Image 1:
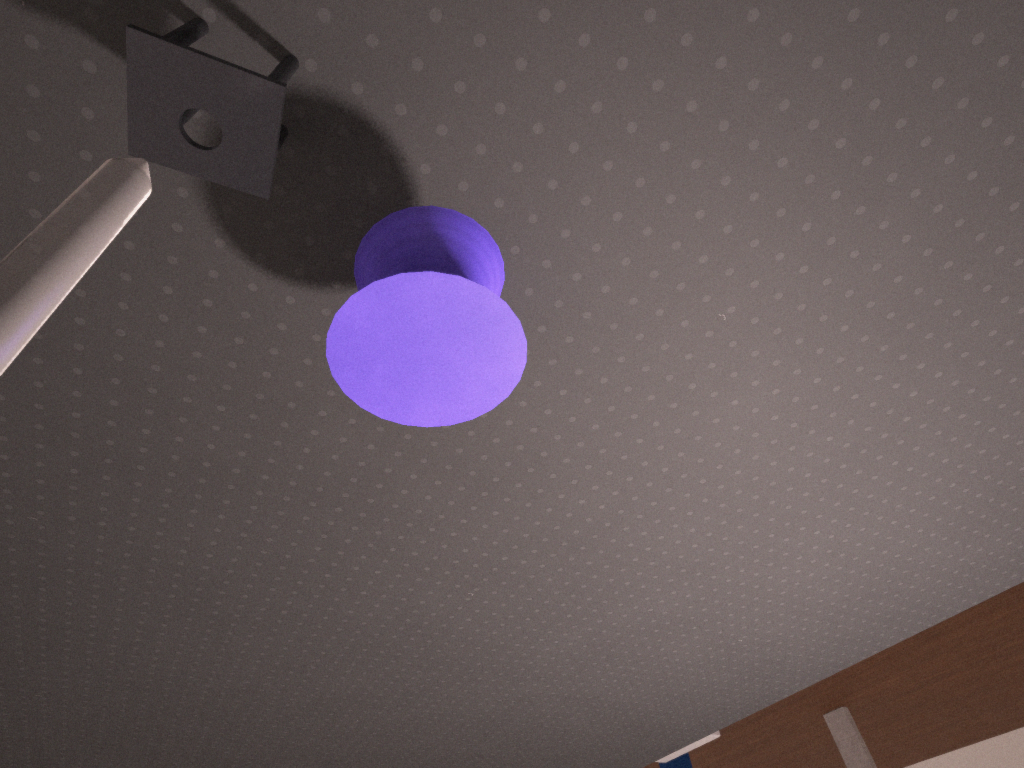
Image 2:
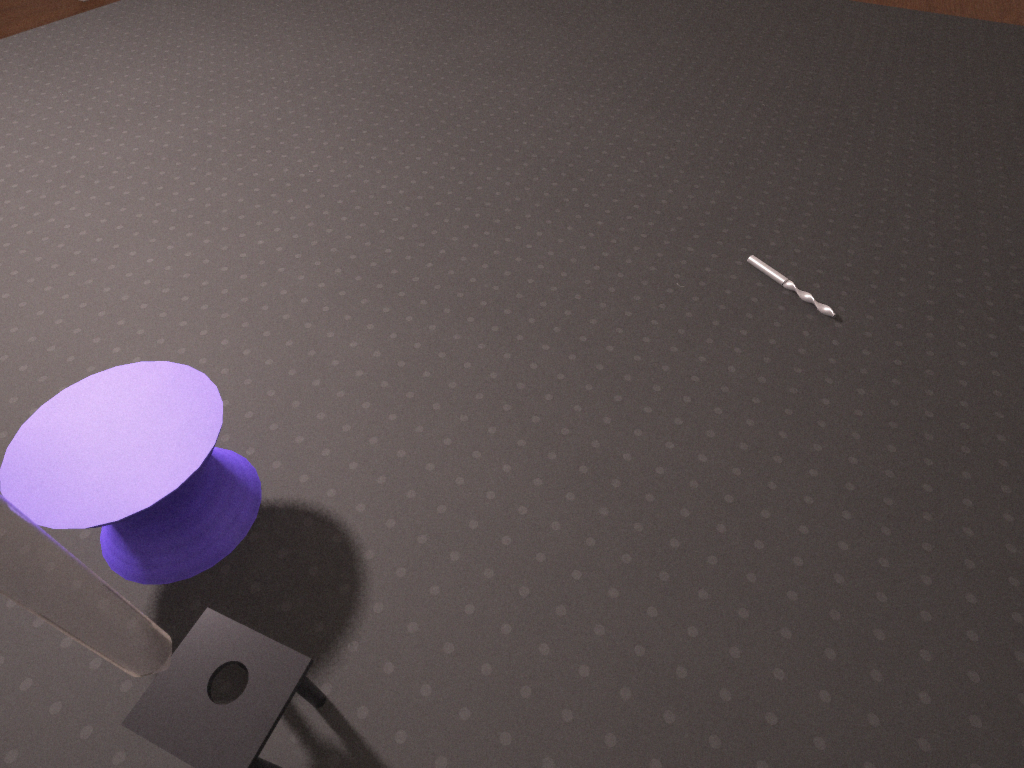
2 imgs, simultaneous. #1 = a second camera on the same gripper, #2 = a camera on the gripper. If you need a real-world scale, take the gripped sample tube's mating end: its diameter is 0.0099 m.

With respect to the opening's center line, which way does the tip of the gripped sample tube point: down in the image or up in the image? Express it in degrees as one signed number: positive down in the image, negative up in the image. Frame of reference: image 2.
2
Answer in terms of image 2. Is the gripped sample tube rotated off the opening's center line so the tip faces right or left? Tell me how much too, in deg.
1° left
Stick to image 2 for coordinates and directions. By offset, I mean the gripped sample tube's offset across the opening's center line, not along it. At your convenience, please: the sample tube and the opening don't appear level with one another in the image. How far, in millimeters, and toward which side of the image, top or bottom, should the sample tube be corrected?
Toward the top, 4.5 mm
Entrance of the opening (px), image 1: (200, 129)
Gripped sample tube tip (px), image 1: (142, 163)
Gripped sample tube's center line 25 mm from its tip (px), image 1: (94, 215)
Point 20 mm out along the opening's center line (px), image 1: (176, 155)
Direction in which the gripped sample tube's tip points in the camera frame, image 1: [-0.07, -0.70, 0.71]
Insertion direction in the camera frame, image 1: [-0.08, -0.67, 0.74]
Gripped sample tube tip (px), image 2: (164, 665)
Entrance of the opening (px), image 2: (227, 682)
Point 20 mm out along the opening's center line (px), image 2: (200, 664)
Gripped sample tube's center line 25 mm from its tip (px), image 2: (113, 627)
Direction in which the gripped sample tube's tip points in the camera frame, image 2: [-0.02, 0.68, 0.73]
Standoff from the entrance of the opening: 37.6 mm
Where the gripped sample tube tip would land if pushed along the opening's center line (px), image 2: (223, 699)
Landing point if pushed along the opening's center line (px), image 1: (194, 113)
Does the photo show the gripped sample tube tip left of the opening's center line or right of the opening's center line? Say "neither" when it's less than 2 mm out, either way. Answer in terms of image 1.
neither
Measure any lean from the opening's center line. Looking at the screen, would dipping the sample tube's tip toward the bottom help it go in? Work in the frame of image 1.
Yes
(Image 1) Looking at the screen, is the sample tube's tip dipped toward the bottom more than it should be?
No
